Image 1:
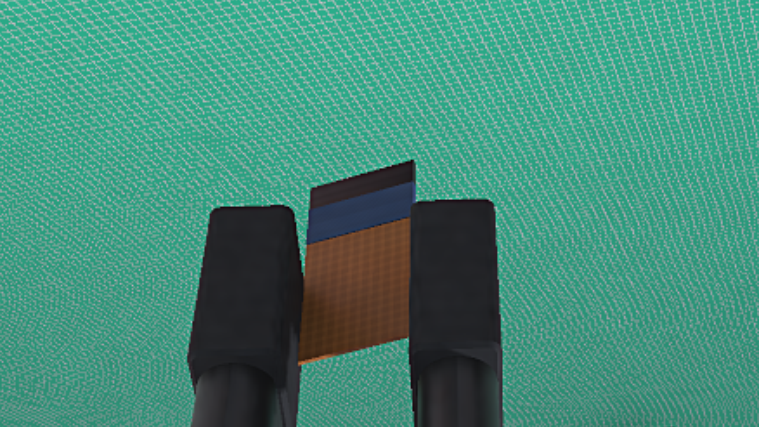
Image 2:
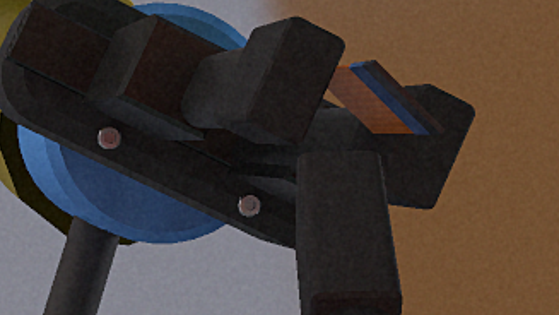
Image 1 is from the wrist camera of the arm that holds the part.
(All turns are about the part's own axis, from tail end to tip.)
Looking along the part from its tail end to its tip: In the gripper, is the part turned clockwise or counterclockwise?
counterclockwise
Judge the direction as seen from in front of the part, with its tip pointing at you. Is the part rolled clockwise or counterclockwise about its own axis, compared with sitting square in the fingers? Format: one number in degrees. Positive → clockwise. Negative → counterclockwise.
17.7
